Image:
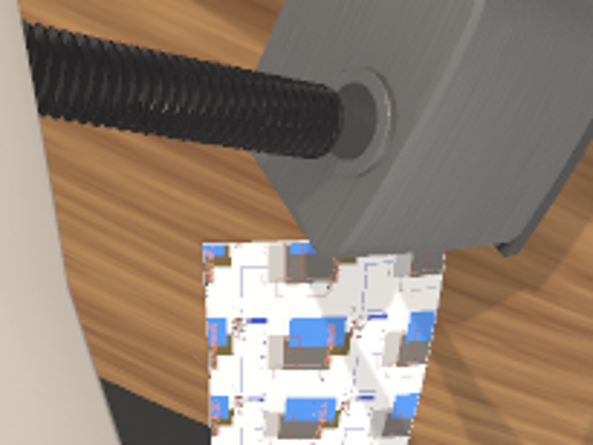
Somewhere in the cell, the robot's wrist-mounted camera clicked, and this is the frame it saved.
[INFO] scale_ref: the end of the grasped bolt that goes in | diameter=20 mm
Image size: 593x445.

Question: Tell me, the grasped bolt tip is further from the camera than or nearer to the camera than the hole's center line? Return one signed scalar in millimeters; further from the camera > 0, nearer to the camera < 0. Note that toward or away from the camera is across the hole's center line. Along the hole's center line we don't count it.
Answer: 5
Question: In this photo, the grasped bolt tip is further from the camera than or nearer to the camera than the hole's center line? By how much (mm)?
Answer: Further, 5 mm
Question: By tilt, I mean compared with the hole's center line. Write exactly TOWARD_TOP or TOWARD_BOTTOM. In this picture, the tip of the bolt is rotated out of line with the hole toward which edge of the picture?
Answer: TOWARD_BOTTOM
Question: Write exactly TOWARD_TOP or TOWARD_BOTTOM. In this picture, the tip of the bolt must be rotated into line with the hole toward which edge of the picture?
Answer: TOWARD_TOP
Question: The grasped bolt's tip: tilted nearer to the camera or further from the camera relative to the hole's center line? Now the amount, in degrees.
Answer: Further, 1°
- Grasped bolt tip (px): (320,122)
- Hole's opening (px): (349,121)
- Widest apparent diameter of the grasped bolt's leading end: 69 px
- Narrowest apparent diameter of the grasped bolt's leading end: 44 px
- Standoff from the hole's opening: 7 mm
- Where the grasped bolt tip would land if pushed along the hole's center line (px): (338,124)
